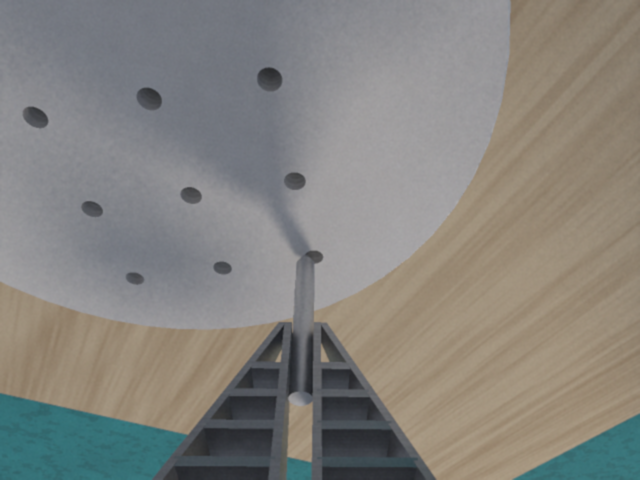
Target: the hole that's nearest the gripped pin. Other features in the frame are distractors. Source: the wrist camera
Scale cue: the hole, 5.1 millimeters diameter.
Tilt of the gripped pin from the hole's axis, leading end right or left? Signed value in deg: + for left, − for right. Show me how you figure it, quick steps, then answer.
Leading end at (305, 257)
30 mm back along its center line: (302, 346)
If it were straight, that would be at (303, 353)
The difference has a component of 0.5 px left
At about 4.56 px/mm, that's 0.5 / 4.56 = 0.1 mm
Its back end leans asin(0.1 / 30) = 0° that way
So: 0

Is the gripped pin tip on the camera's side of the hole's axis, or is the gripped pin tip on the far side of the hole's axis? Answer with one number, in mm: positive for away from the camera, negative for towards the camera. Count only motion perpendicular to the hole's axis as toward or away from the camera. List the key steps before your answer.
Leading end at (305, 257), hole at (313, 257)
Gap along the axis ≈ 0.2 mm
Pushed straight in, it lands at (305, 256)
Its miss has a component of 0.2 px towards the camera
Scale that way ≈ 2.68 px/mm
Offset = 0.2 / 2.68 = 0.1 mm
So: -0.1

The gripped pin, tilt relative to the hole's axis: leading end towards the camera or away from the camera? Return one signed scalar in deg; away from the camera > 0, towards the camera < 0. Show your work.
If it were straight, the gripped pin would be seen about 45° from end-on
It's seen about 40° from end-on
Its back end leans 45 - 40 = 5° towards the camera, so its leading end points away from the camera
So: +5
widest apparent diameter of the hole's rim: 19 px
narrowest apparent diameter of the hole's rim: 14 px
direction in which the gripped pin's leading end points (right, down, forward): [0.00, -0.63, 0.78]
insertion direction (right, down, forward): [0.00, -0.69, 0.73]
